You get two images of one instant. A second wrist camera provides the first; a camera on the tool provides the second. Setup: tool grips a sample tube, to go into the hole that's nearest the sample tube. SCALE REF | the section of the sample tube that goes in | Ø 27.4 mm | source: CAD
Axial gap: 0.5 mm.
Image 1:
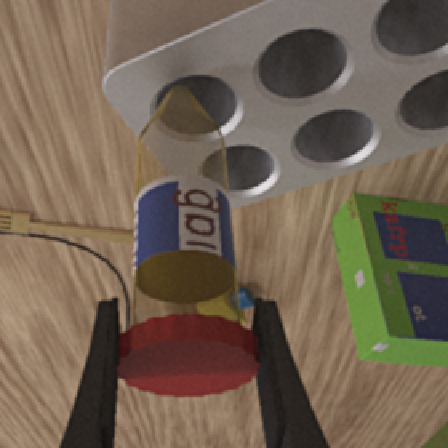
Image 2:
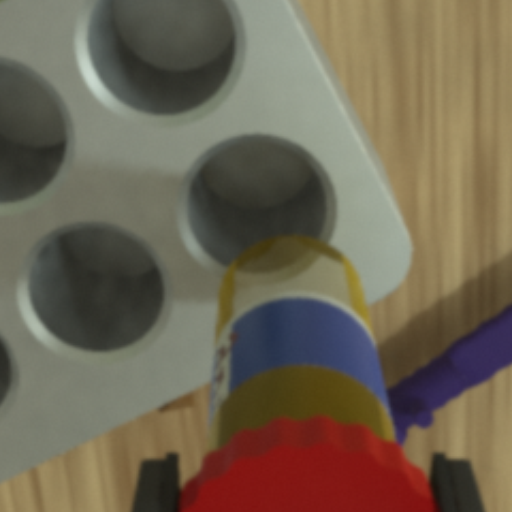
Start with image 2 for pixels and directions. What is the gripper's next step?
Shift the sample tube 6.0 mm left and 8.9 mm to the near side. Then slide it straight in.
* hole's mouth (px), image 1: (196, 110)
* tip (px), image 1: (179, 93)
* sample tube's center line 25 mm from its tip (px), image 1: (180, 146)
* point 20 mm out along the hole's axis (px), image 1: (198, 152)
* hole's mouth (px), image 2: (256, 212)
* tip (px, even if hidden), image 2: (287, 252)
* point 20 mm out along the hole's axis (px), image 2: (256, 247)
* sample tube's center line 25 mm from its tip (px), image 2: (291, 303)
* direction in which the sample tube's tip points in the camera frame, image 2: [0.00, -0.41, 0.91]
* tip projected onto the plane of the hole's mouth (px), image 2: (287, 251)
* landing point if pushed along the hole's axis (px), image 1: (179, 92)
